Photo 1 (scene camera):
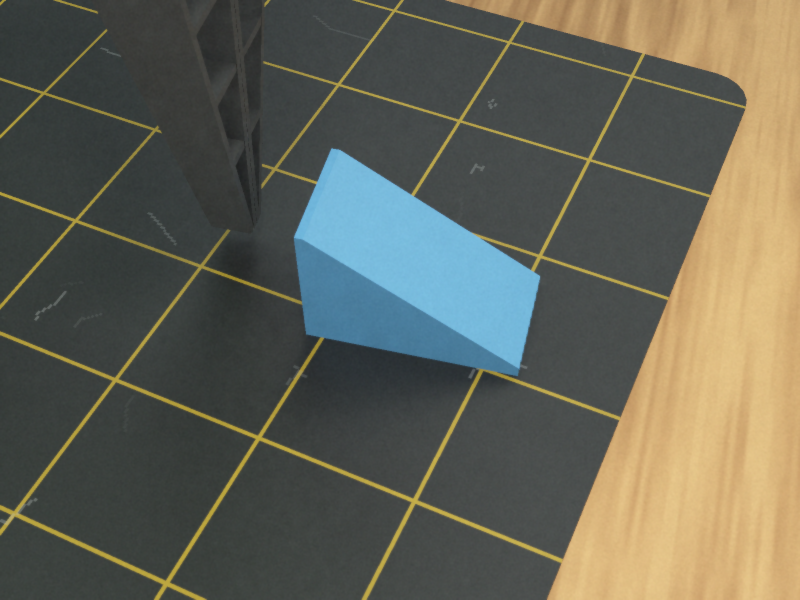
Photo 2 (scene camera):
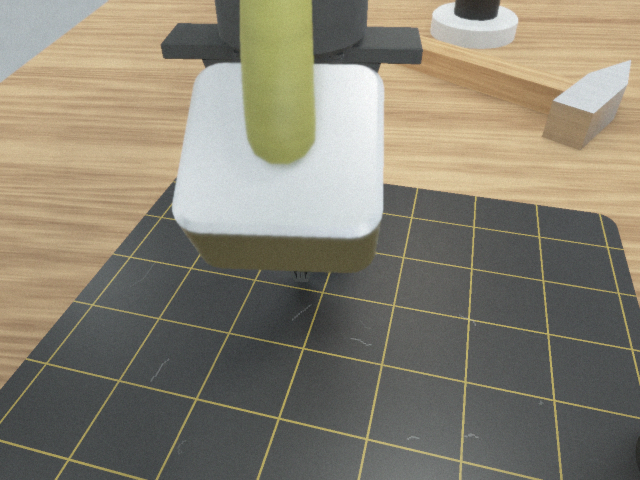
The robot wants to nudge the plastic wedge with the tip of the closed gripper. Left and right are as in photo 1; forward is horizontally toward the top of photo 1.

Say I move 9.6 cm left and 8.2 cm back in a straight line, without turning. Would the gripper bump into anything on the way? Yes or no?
No
